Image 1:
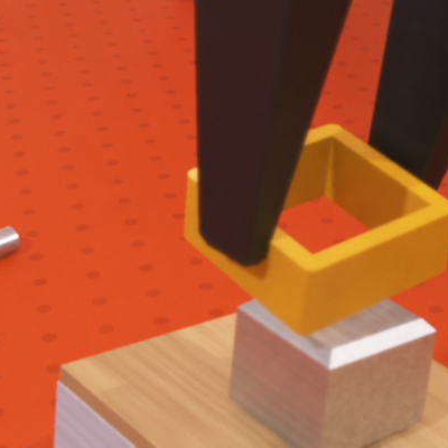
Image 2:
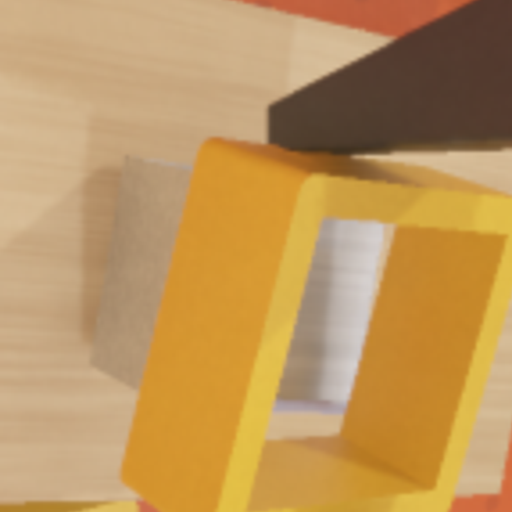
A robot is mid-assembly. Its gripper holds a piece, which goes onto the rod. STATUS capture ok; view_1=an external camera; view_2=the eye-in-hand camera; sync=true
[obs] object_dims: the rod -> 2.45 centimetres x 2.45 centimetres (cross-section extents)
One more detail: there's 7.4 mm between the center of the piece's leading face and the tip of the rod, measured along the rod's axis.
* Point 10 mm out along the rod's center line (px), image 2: [357, 326]
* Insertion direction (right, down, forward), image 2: [-0.50, -0.14, 0.85]
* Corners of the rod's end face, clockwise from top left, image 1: [254, 298], [343, 272], [421, 318], [332, 349]
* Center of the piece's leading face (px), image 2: [283, 316]

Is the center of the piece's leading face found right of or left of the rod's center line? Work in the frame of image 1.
Left
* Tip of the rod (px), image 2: [296, 305]

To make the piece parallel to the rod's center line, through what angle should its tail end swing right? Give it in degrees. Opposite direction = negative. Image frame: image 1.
-1

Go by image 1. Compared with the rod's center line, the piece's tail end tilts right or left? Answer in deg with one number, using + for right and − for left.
1
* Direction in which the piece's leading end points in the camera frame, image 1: [-0.15, 0.87, 0.48]
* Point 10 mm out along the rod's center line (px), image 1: [344, 256]

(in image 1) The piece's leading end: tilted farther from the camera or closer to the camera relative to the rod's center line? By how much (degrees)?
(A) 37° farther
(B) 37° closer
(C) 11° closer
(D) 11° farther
D

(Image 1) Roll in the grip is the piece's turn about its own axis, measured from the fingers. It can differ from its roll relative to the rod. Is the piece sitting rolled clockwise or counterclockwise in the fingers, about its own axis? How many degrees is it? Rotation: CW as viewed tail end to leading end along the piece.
4° clockwise
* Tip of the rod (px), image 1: [338, 308]

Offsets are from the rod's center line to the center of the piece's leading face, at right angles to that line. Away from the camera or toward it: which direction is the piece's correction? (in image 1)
Toward the camera.

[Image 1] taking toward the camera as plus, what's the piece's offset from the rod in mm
-5.3 mm
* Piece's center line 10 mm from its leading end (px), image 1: [321, 206]
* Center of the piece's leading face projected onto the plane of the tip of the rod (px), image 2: [240, 300]

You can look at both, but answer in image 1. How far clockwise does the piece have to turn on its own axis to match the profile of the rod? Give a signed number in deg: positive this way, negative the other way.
1
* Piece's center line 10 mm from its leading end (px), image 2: [358, 353]
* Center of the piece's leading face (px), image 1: [315, 253]
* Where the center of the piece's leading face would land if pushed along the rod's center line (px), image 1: [310, 291]
